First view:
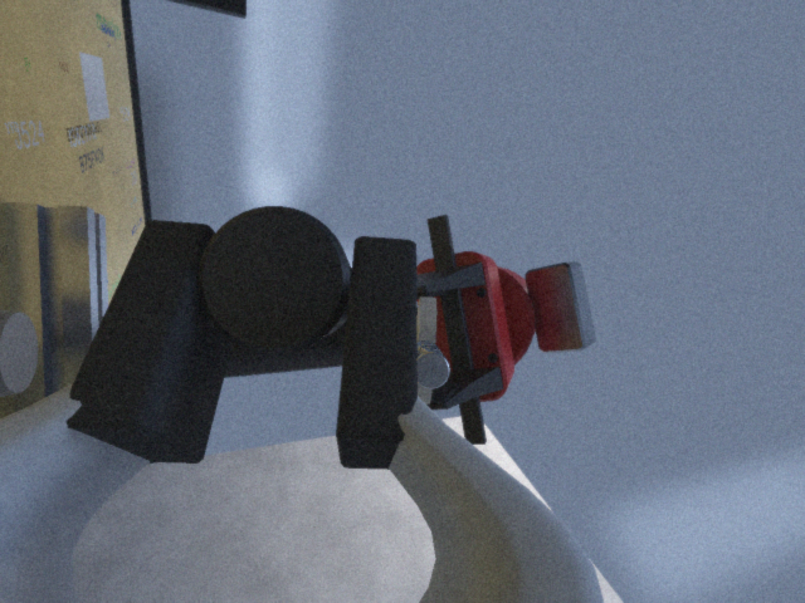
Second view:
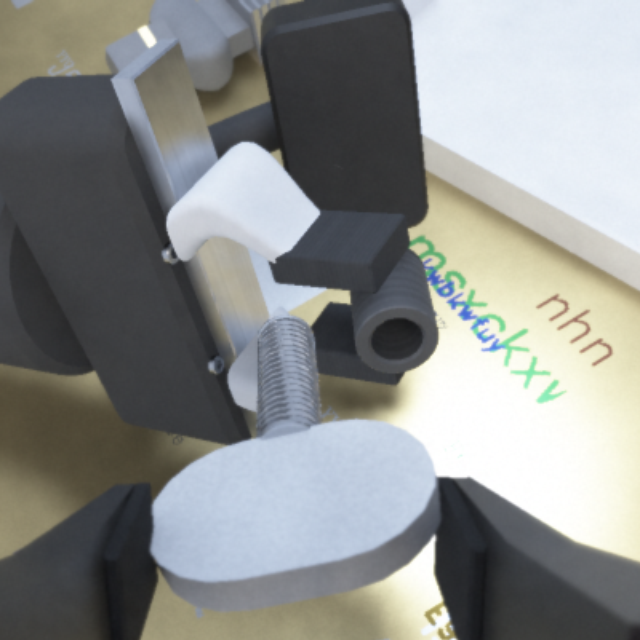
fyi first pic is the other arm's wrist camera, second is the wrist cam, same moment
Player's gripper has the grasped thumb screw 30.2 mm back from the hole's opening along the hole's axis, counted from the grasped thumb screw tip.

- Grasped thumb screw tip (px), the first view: [431, 370]
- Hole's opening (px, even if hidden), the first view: [306, 290]
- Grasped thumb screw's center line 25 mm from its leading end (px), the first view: [426, 357]
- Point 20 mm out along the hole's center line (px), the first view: [320, 294]
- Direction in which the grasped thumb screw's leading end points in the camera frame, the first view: [-0.01, 0.00, -1.00]
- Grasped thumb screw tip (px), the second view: [286, 338]
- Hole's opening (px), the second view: [397, 341]
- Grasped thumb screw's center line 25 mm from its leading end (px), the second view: [289, 425]
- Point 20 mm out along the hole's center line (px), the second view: [407, 402]
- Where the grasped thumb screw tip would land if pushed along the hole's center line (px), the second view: [284, 245]
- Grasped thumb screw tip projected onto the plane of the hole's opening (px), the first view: [455, 394]
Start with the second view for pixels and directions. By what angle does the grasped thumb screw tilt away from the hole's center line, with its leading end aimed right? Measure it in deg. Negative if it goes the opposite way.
-1
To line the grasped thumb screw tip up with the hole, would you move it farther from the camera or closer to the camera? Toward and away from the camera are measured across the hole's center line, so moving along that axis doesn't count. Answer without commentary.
Farther
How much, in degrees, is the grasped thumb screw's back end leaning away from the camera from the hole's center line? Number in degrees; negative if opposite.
-5
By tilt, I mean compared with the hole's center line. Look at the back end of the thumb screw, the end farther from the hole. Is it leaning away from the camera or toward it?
Toward it
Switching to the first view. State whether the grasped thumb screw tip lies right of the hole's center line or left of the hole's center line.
Right
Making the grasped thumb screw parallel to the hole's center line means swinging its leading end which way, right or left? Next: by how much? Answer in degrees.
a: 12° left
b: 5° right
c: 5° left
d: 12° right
b
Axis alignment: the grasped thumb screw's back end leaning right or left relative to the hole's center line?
Right
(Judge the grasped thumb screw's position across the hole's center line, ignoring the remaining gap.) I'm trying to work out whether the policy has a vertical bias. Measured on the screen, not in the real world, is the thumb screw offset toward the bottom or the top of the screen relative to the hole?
Bottom
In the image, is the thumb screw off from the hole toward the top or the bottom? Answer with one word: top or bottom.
bottom
